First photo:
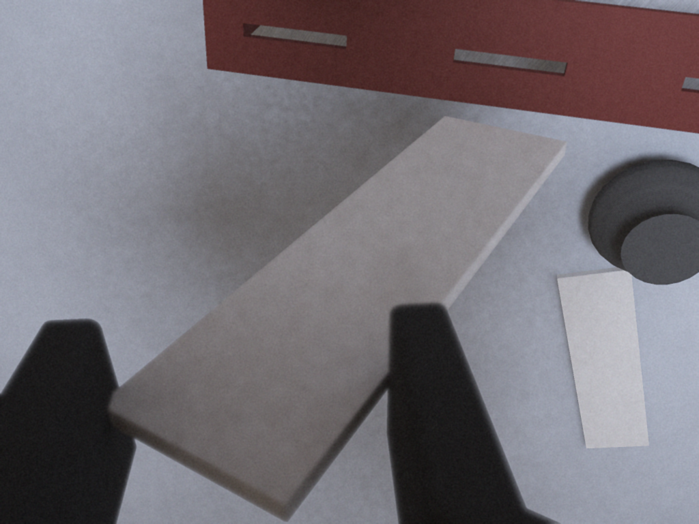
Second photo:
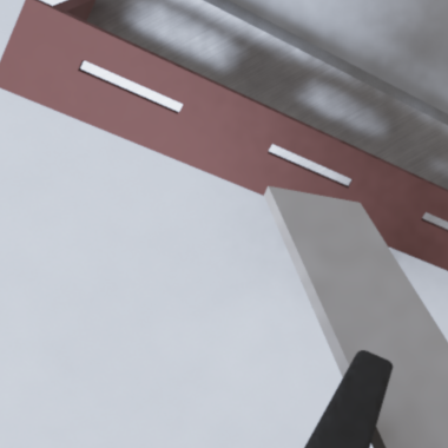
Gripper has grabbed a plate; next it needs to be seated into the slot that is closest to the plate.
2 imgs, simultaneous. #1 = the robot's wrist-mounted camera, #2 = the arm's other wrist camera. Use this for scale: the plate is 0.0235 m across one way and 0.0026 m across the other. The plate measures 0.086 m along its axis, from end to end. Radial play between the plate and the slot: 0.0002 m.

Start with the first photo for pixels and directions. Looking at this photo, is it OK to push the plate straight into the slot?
No. Tilt the plate's rear end 20° right, pivoting on its tip. Twist it 4° clockwise, as seen from its rear end. Shift the plate 1 mm right and 4 mm to the near side. Then slide it straight in.
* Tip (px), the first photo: (503, 134)
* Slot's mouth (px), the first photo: (509, 62)
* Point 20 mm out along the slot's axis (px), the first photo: (508, 96)
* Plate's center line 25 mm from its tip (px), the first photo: (447, 191)
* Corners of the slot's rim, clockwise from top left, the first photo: (455, 49), (567, 62), (564, 76), (453, 62)
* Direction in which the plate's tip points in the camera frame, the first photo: [0.52, -0.50, 0.70]
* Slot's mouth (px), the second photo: (311, 167)
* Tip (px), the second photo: (314, 198)
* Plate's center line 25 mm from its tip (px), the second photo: (347, 261)
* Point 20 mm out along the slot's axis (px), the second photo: (307, 198)
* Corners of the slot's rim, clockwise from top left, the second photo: (272, 144), (352, 180), (348, 188), (267, 153)
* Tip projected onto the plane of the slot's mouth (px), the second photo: (318, 154)
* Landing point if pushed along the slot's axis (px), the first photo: (504, 81)

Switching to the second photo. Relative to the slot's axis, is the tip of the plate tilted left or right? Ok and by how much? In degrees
19° left
